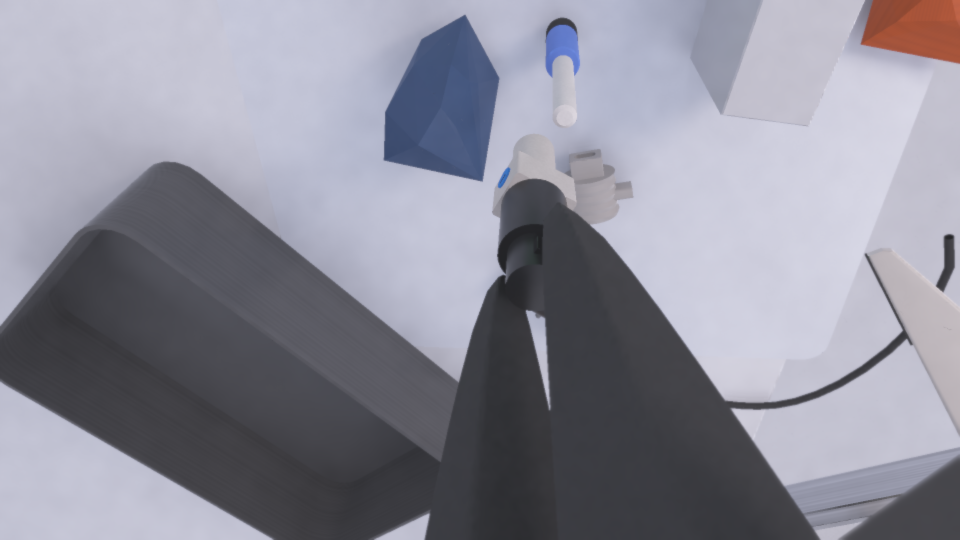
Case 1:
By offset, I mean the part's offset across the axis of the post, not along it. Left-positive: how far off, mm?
10.2 mm
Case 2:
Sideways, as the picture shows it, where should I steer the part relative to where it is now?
Further right
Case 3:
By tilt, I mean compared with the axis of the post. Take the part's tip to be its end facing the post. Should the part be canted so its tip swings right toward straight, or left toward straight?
Right
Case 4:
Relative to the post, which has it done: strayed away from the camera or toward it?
away
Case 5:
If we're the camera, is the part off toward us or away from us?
away from us
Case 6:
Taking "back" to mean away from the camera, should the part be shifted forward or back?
forward
